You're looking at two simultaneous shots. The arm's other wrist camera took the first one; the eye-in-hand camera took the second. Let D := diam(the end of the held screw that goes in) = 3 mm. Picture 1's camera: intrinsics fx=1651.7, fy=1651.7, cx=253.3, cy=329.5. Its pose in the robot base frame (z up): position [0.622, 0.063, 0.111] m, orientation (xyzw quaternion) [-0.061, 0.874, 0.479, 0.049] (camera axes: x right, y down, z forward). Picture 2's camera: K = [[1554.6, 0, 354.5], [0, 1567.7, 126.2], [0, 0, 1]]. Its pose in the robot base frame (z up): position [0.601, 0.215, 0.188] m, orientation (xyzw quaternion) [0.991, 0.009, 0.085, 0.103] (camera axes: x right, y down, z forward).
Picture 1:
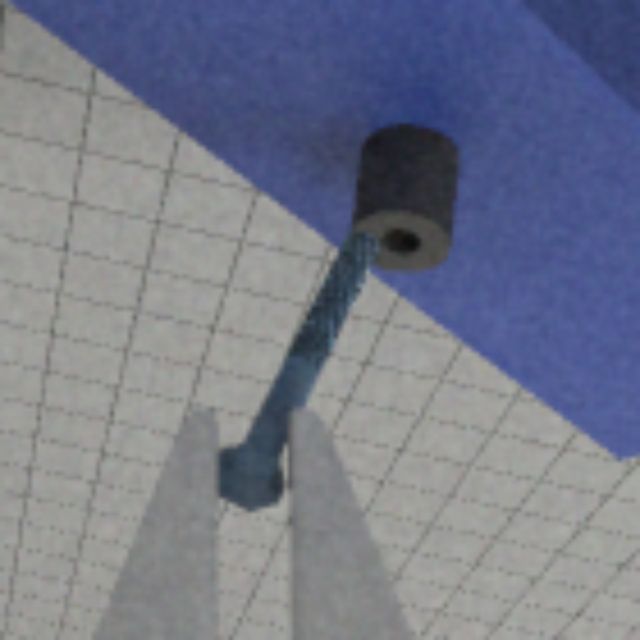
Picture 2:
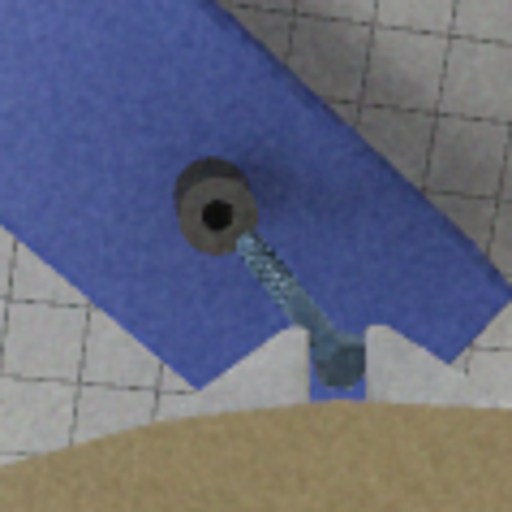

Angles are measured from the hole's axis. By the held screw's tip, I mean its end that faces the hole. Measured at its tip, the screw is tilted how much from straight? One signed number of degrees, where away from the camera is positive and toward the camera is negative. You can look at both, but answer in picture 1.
+9°

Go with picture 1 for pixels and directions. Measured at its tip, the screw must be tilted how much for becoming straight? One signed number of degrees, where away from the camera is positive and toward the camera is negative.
-9°

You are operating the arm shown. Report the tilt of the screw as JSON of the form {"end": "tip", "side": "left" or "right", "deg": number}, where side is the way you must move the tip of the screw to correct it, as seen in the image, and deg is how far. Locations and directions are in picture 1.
{"end": "tip", "side": "left", "deg": 13}

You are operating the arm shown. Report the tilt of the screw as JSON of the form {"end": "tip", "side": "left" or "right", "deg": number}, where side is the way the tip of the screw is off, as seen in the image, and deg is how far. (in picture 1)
{"end": "tip", "side": "right", "deg": 13}

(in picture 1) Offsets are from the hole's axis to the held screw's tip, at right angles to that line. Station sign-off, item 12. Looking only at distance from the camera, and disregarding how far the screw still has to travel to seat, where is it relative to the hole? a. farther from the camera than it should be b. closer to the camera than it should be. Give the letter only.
b

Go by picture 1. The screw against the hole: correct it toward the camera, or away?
away

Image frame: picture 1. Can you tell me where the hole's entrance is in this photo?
(399, 243)

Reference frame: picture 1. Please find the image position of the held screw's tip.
(362, 244)

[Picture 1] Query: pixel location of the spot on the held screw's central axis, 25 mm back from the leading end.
(249, 475)

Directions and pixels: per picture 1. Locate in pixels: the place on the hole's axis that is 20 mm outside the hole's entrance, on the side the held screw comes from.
(374, 456)

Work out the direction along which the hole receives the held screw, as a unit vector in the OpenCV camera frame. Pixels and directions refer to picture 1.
[0.14, -0.83, 0.54]

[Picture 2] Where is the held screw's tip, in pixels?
(249, 244)

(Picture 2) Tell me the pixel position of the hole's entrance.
(218, 216)

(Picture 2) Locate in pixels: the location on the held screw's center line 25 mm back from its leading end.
(340, 359)

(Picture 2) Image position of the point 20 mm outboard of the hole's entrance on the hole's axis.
(235, 273)

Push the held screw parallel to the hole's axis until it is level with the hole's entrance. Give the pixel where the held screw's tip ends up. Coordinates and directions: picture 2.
(247, 238)

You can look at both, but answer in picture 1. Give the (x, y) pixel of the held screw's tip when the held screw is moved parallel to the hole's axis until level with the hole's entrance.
(365, 220)

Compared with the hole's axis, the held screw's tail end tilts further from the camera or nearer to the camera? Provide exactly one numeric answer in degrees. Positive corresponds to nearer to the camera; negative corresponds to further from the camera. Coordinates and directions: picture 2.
-13
